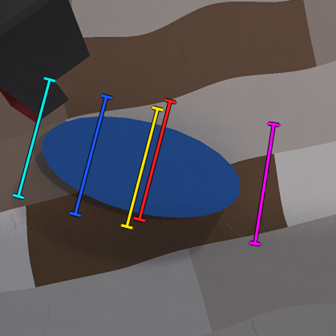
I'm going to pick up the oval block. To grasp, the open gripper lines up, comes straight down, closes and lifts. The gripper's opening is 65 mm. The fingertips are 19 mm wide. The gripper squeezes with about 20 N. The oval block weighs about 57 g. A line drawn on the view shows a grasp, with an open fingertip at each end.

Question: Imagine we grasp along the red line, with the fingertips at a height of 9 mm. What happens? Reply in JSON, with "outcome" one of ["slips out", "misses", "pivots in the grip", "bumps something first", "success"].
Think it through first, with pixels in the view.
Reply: Open fingertips: (139, 219) and (170, 101)
Way in: clear.
The fingers overlap it by 7 mm from their tips.
Width at the pads: 47 mm
Once gripped, the pads press on it head-on.
Weight: about 57 g
Center of mass: (141, 167), 6 mm horizontally from the middle of where it's gripped
The pads can hold that.
Answer: {"outcome": "success"}
